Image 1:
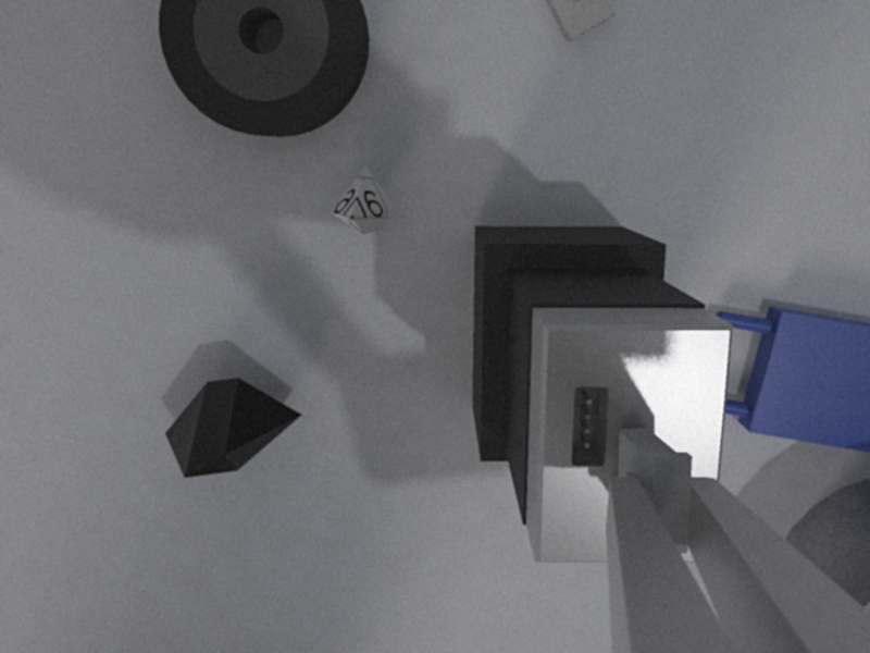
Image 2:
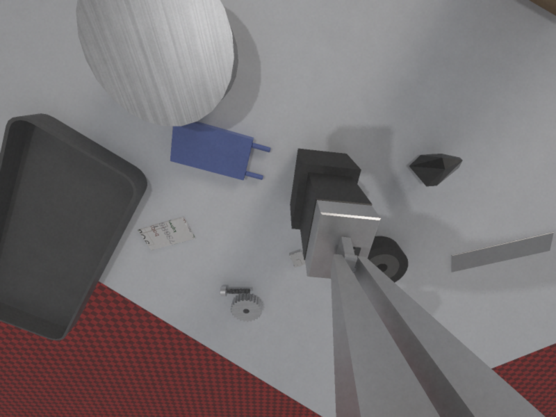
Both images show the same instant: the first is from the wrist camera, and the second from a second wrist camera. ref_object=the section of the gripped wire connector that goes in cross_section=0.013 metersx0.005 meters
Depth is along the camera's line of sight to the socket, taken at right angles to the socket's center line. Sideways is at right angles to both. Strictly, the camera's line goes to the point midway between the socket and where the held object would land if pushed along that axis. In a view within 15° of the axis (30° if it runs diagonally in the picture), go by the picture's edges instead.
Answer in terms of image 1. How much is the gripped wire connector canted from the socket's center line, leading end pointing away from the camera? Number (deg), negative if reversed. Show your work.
Leading end at (632, 466)
10 mm back along its center line: (654, 488)
If it were straight, that would be at (648, 492)
The difference has a component of 0.2 px nearer to the camera
At about 6.16 px/mm, that's 0.2 / 6.16 = 0.0 mm
Its tail end leans asin(0.0 / 10) = 0° that way
Answer: 0
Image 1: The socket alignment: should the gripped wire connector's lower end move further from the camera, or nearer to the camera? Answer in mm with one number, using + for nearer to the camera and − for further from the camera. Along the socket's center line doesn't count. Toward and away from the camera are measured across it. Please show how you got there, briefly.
Image 1: leading end at (632, 466), socket at (589, 427)
Image 2: leading end at (342, 246), socket at (353, 257)
Let g be the gap along the axis, d the offset away from image 1's camera, and s the offset to the right in image 1
s ≈ 2.7 mm
In image 1 it looks 8.7 mm out along the axis: 0.38 g + 0.92 d - 0.02 s = 8.7
In image 2 it looks -6.5 mm out along the axis: 0.66 g - 0.76 d + 0.01 s = -6.5
Solving: g = 0.7 mm, d = 9.2 mm
Answer: 9.2
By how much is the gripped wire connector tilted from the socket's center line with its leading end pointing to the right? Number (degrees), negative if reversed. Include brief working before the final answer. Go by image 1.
Leading end at (632, 466)
10 mm back along its center line: (654, 488)
If it were straight, that would be at (648, 492)
The difference has a component of 6.8 px to the right
At about 6.73 px/mm, that's 6.8 / 6.73 = 1.0 mm
Its tail end leans asin(1.0 / 10) = 6° that way, so its leading end points to the left
Answer: -6
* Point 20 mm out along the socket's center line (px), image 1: (617, 477)
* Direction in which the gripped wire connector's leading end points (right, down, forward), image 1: [-0.08, -0.16, 0.98]
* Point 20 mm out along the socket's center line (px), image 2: (364, 284)
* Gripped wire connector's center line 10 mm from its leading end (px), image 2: (345, 260)
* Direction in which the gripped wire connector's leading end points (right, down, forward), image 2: [0.10, -0.50, 0.86]
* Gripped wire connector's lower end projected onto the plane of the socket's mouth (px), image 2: (342, 246)
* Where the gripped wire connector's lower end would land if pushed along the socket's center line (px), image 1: (631, 464)
